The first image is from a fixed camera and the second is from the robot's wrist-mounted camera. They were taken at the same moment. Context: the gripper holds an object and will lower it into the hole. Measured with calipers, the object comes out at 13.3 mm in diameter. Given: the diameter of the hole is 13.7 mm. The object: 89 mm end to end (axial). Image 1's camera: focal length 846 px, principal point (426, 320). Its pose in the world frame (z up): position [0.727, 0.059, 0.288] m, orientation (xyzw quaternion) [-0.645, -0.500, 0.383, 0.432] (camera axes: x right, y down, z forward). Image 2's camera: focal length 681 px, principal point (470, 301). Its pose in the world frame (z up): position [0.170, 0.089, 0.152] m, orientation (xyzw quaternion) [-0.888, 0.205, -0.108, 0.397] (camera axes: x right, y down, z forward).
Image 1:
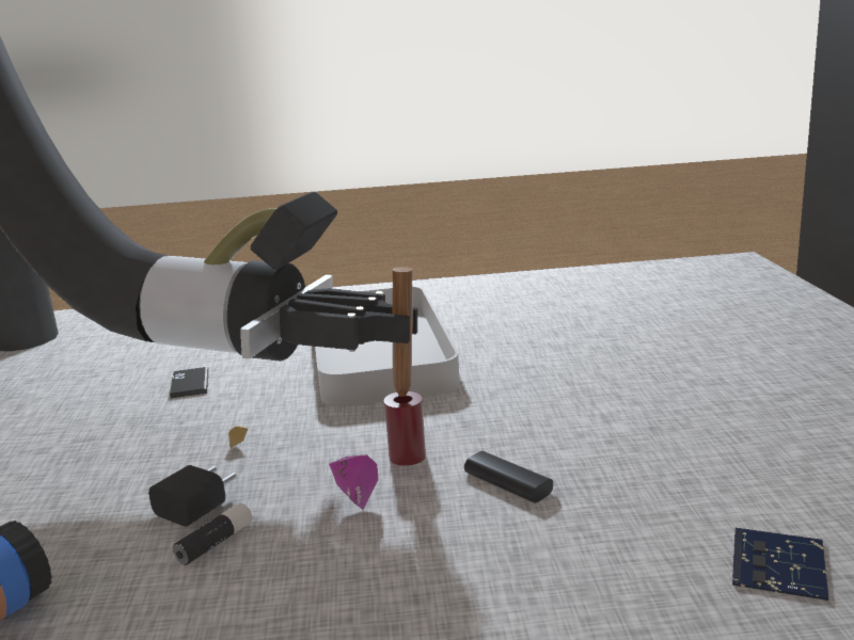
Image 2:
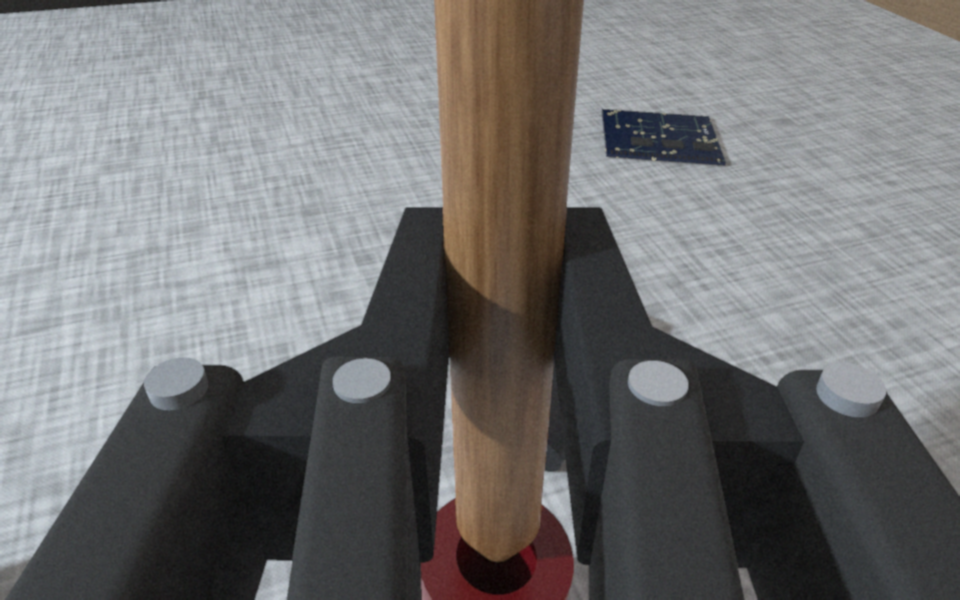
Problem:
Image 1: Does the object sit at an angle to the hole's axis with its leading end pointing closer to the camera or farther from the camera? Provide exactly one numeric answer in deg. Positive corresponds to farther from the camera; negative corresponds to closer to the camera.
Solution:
-1.2
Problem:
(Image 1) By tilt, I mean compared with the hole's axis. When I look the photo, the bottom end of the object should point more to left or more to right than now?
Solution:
right
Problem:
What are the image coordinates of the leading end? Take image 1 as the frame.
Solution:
(402, 394)
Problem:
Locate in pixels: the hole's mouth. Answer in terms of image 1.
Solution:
(402, 399)
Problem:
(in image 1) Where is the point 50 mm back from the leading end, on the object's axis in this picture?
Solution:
(402, 325)
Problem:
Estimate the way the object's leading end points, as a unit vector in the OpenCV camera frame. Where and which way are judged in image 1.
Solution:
[-0.01, 0.95, 0.31]
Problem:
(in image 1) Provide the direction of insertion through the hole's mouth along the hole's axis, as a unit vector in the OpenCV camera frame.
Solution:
[0.06, 0.94, 0.33]
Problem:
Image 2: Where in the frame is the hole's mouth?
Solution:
(496, 555)
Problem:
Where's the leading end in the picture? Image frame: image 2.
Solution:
(497, 545)
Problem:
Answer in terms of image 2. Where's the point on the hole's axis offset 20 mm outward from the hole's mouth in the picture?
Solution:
(503, 487)
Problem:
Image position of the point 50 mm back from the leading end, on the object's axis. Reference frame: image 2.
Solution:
(502, 308)
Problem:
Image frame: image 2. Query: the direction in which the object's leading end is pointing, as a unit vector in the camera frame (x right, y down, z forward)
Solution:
[0.01, 0.79, 0.61]
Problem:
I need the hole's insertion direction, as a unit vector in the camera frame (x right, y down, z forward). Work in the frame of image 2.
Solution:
[-0.03, 0.75, 0.66]
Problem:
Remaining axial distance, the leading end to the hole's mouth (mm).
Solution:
3.4 mm
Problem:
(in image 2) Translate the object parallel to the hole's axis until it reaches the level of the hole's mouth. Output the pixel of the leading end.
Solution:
(496, 556)
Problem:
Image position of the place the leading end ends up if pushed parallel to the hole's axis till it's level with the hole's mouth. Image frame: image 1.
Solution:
(402, 399)
